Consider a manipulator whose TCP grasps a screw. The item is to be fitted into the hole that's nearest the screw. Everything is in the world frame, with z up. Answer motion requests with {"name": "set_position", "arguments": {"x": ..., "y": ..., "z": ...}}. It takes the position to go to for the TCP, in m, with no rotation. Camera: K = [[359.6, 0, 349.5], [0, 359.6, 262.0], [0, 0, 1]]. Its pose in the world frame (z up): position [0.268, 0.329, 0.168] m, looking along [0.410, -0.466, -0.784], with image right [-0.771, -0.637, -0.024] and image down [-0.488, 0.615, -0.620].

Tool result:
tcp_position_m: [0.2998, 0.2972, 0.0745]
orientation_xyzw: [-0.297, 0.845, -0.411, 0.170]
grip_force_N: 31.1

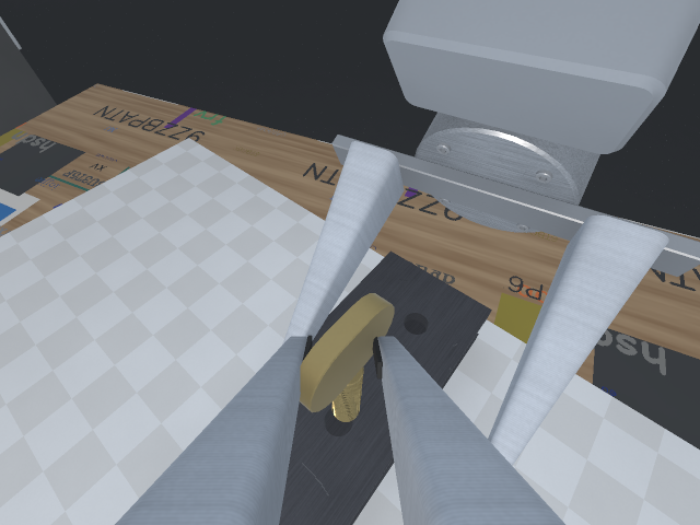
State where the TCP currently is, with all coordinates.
[0.2998, 0.2972, 0.0745]
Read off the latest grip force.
31.1 N
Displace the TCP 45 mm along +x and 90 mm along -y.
{"name": "set_position", "arguments": {"x": 0.3448, "y": 0.2072, "z": 0.0745}}
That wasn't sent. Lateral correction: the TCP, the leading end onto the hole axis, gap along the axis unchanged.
{"name": "set_position", "arguments": {"x": 0.3002, "y": 0.3011, "z": 0.0745}}
